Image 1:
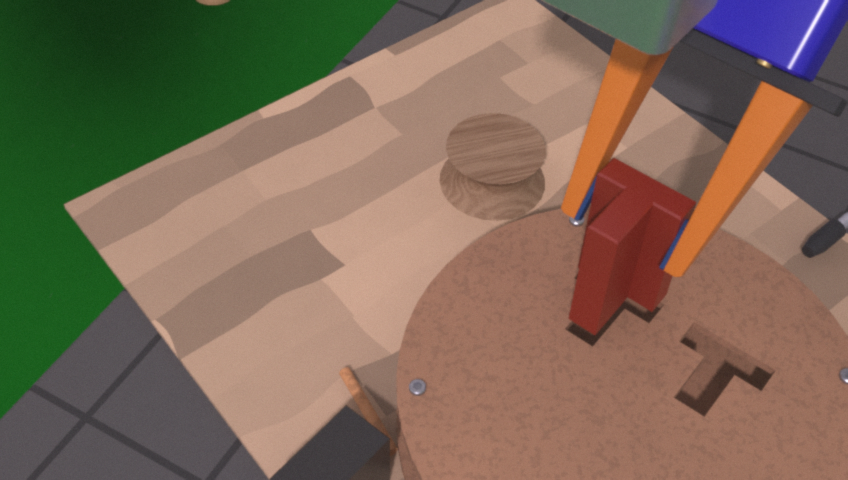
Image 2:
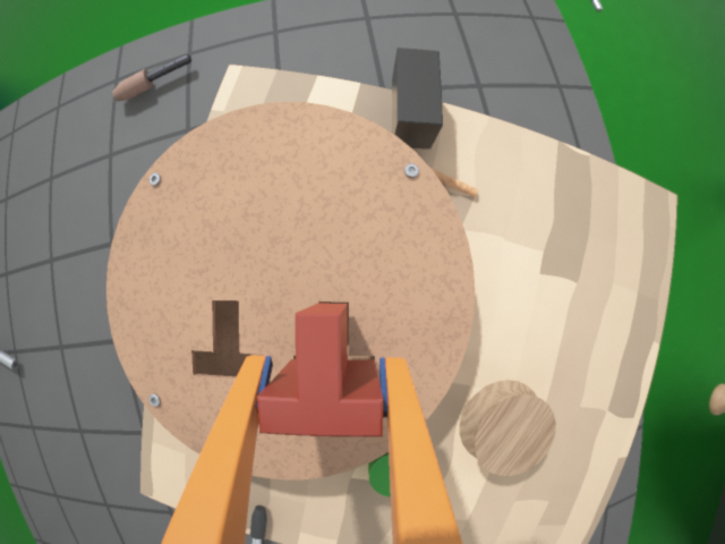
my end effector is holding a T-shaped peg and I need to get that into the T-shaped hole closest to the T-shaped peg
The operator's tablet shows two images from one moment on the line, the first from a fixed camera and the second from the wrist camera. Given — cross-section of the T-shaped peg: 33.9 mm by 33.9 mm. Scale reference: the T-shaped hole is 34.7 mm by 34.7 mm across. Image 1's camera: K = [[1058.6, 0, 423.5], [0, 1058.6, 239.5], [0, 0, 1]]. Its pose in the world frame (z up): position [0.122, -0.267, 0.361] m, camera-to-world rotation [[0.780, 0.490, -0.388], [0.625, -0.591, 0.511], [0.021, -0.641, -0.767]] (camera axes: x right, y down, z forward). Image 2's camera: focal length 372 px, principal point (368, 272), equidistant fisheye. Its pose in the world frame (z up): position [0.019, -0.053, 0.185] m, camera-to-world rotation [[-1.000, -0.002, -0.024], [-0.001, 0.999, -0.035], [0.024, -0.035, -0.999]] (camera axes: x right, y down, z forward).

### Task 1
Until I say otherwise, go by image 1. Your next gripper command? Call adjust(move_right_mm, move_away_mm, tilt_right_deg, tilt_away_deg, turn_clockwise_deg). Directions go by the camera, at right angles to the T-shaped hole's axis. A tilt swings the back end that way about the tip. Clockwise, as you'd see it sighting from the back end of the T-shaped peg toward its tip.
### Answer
adjust(0.0, 0.0, 0, 0, 0)
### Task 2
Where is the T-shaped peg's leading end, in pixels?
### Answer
(605, 300)
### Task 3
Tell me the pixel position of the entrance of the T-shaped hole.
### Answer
(603, 309)
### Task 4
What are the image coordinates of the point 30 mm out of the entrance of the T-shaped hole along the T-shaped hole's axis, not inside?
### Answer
(615, 260)
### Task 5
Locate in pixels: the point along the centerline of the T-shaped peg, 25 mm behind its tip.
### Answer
(615, 259)
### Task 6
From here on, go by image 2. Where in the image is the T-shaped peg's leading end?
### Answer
(332, 345)
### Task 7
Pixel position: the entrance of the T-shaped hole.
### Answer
(333, 342)
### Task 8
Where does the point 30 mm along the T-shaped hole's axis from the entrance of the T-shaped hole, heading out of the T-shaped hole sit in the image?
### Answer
(327, 356)
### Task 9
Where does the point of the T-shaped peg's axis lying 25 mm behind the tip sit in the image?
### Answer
(327, 356)
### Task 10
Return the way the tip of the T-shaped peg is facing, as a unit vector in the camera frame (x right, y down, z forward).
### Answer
[-0.03, 0.03, 1.00]
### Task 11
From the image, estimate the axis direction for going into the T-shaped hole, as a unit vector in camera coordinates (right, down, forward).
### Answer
[-0.02, 0.03, 1.00]
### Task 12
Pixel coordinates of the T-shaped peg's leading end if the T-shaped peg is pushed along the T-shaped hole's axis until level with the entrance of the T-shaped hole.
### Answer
(333, 342)
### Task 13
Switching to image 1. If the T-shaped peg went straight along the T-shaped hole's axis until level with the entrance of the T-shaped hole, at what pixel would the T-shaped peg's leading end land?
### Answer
(603, 309)
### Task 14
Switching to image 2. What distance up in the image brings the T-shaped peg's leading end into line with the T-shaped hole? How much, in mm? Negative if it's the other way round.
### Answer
0.0
